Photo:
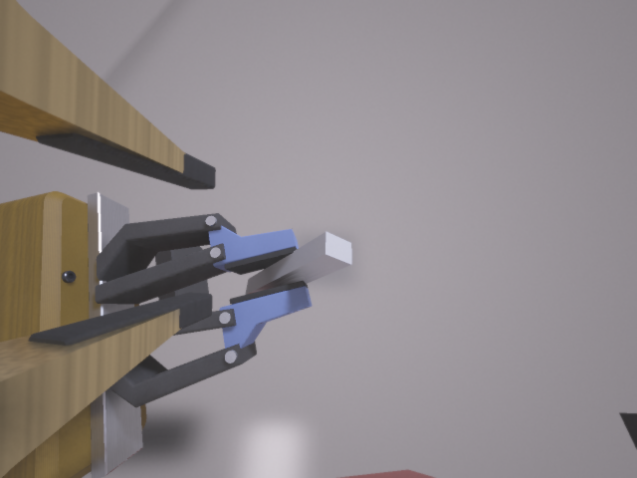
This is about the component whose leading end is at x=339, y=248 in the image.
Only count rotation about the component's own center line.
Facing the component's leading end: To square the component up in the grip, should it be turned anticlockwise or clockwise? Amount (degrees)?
22° anticlockwise
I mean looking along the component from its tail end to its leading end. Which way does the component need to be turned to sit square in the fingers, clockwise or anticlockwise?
Clockwise
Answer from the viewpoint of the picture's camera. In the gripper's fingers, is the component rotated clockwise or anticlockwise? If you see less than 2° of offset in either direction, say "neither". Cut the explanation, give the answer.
Clockwise
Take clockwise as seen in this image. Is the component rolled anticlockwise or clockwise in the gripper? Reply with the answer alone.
Clockwise
